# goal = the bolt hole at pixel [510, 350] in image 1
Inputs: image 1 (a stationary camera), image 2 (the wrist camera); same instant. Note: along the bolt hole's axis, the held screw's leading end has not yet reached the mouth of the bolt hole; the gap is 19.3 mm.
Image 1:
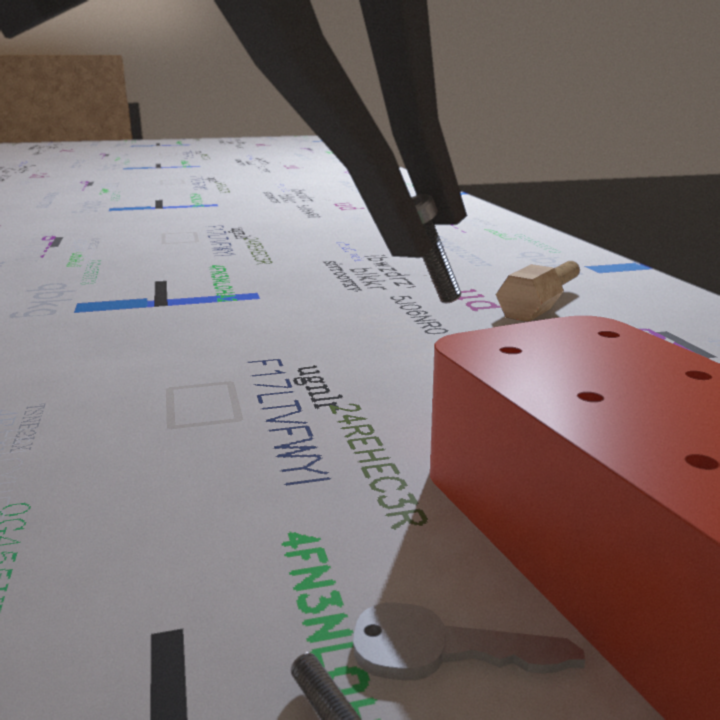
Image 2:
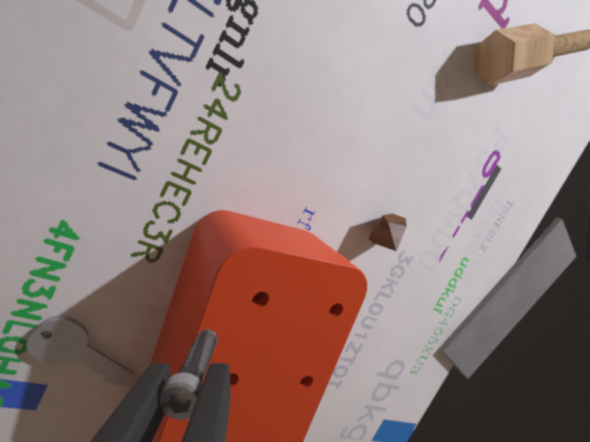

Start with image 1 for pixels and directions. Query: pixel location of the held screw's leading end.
(451, 297)
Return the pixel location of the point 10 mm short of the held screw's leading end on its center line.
(437, 264)
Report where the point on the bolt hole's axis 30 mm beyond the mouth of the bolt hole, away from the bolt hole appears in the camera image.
(518, 243)
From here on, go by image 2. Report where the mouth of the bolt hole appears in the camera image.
(260, 299)
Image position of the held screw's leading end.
(207, 338)
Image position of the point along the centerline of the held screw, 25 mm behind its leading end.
(181, 397)
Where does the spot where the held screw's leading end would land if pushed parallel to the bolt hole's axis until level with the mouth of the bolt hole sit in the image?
(194, 304)
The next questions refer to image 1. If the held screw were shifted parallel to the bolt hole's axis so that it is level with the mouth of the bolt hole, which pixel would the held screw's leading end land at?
(447, 368)
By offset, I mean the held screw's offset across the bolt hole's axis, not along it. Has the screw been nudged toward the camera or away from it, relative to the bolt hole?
Toward it
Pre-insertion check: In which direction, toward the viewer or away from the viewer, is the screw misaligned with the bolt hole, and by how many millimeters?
Toward the viewer, 16.1 mm
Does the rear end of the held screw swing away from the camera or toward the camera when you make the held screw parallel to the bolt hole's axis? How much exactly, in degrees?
away, 15°
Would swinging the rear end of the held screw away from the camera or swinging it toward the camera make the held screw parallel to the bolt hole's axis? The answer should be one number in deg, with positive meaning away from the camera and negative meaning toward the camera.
15
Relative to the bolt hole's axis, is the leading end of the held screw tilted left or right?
right
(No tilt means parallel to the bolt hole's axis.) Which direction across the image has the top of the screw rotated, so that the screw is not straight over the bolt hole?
Left
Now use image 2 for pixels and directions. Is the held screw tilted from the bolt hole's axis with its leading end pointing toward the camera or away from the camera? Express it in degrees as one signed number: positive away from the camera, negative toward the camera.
17
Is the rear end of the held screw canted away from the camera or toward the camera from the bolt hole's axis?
toward
